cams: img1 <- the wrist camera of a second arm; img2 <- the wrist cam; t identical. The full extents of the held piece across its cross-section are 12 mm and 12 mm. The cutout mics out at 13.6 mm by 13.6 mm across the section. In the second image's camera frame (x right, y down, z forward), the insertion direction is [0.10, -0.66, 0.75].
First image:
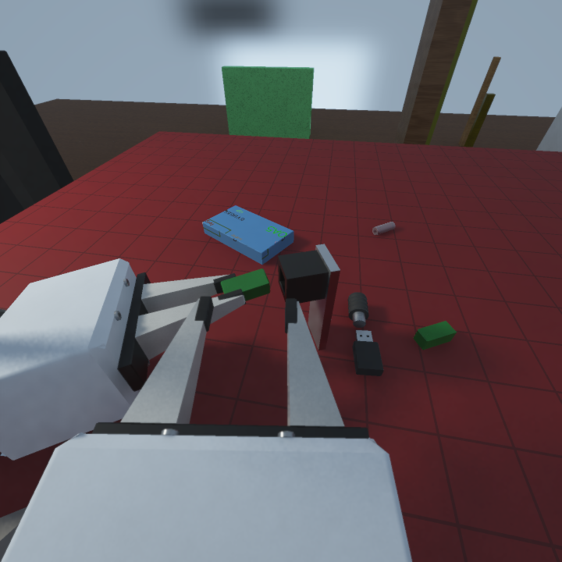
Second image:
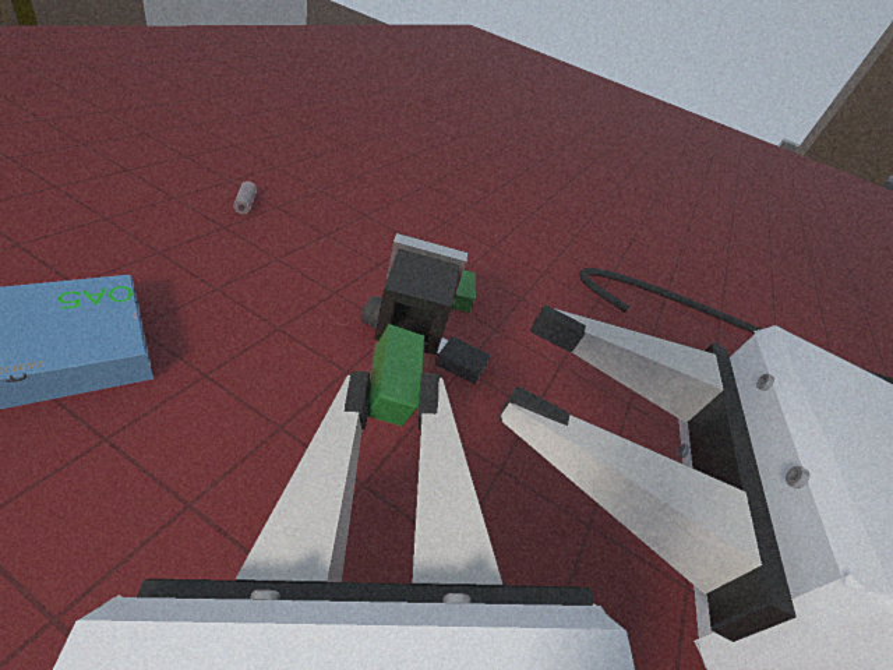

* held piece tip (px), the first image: [267, 280]
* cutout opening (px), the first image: [282, 280]
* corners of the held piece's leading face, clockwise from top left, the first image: [263, 269], [269, 282], [270, 291], [264, 278]
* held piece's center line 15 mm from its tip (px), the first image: [244, 287]
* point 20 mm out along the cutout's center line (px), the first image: [250, 285]
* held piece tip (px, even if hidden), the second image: [399, 339]
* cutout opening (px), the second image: [411, 324]
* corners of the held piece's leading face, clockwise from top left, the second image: [390, 324], [421, 335], [408, 354], [378, 344]
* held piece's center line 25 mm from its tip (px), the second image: [392, 403]
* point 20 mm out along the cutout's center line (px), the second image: [400, 364]
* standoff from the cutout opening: 9.2 mm
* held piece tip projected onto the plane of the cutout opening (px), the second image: [404, 322]
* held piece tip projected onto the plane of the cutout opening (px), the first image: [281, 278]
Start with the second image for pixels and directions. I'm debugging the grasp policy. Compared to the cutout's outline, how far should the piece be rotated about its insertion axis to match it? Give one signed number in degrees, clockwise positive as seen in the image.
-13°
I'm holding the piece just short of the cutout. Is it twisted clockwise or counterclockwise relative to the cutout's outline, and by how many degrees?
Clockwise, 13 degrees.
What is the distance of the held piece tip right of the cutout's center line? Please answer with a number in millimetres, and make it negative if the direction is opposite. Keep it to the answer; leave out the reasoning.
-2.4
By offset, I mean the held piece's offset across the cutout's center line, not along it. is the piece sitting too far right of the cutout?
no
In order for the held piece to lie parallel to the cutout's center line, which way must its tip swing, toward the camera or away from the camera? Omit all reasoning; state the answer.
away
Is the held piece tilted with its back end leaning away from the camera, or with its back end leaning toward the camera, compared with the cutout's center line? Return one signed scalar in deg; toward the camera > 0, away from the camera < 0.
-5
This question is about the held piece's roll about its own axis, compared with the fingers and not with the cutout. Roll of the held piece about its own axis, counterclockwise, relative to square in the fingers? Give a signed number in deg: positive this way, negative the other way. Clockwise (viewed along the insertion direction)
-25
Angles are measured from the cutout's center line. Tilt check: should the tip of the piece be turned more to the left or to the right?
right
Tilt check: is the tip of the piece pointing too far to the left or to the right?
left
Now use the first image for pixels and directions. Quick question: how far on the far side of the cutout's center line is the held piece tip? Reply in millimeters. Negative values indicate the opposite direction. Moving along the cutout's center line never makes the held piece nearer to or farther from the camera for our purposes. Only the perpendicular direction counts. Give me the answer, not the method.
1.7
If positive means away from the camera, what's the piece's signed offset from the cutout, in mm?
+1.7 mm
